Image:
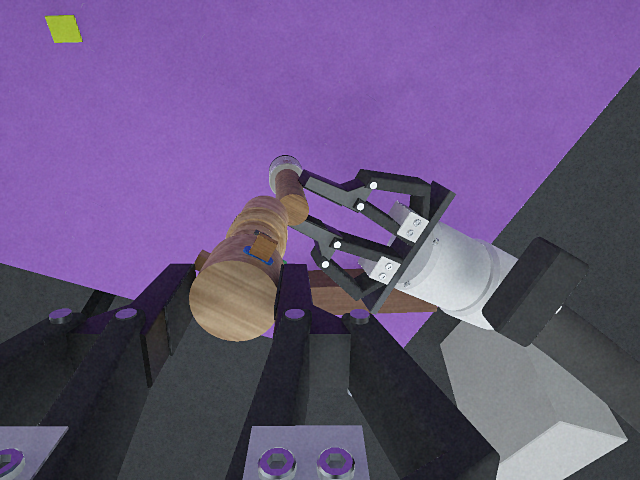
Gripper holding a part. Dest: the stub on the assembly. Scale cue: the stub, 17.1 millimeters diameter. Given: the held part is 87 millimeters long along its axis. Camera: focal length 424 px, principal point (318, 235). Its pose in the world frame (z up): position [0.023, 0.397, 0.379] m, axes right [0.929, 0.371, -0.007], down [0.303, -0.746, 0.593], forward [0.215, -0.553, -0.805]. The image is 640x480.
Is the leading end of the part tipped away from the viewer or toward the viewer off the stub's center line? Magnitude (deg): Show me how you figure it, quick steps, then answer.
Leading end at (265, 218)
50 mm back along its center line: (251, 256)
If it were straight, that would be at (263, 256)
The difference has a component of 0.7 px toward the viewer
At about 2.42 px/mm, that's 0.7 / 2.42 = 0.3 mm
Its tail end leans asin(0.3 / 50) = 0° that way
So: 0°

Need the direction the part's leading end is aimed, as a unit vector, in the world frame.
[0.09, -0.28, -0.96]

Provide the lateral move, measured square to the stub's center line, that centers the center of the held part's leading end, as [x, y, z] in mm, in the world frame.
[13.3, 5.2, -1.7]

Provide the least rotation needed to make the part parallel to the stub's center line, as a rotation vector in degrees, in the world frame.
[-2, 5, -2]

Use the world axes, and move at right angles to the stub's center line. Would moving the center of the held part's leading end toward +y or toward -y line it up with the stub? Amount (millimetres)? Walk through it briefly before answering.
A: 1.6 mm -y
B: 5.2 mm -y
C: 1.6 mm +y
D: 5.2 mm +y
Move to the right ≈ 14.3 mm, along [0.92, 0.38, -0.12]
Move away from the viewer ≈ 0.3 mm, along [0.40, -0.87, 0.28]
y: 14.3 × 0.38 + 0.3 × -0.87 = 5.2 mm
So: D
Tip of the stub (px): (292, 210)
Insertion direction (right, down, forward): [-0.11, -0.33, 0.94]
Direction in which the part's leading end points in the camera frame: [-0.01, -0.33, 0.94]
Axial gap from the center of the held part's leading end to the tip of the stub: 11.4 mm
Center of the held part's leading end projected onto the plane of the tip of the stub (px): (265, 211)
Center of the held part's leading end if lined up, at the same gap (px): (294, 216)
